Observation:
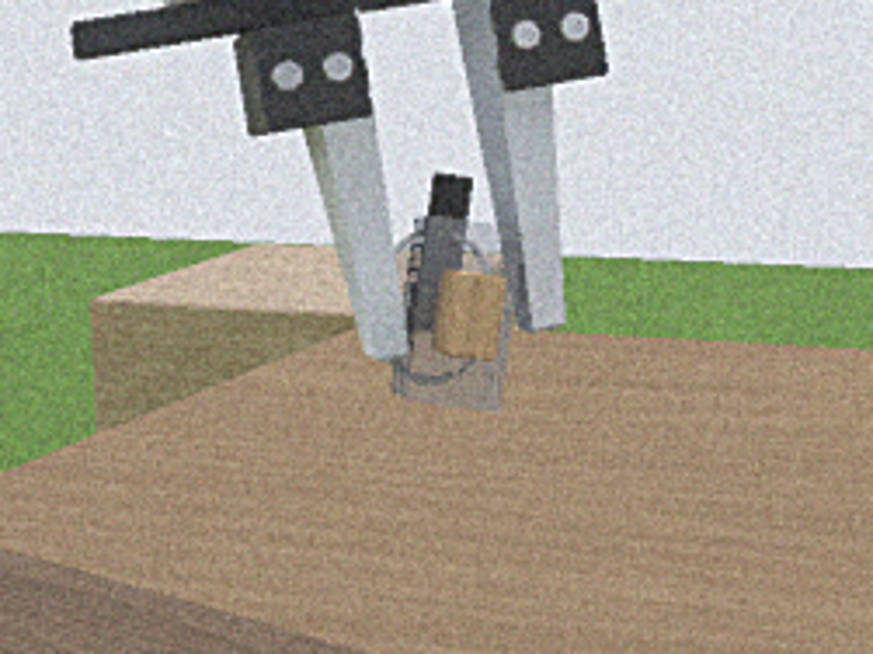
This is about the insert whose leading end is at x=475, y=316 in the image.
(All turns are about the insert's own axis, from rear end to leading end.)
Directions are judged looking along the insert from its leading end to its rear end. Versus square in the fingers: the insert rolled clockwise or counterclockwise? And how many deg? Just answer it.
Clockwise, 18°

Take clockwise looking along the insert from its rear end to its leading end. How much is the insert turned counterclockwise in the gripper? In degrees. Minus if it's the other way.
18

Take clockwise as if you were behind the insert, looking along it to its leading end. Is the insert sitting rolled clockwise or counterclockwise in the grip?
Counterclockwise
